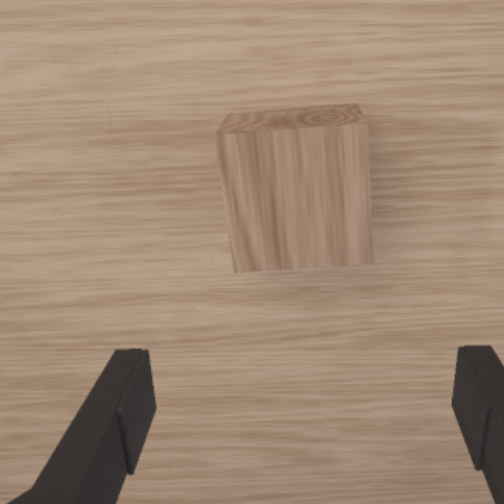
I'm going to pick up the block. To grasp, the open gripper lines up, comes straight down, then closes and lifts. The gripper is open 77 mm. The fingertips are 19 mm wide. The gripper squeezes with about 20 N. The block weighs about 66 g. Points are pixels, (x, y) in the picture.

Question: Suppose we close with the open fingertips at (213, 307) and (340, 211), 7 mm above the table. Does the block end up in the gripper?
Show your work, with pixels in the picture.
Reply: Way in: a finger hits the block at (333, 223).
Answer: No.
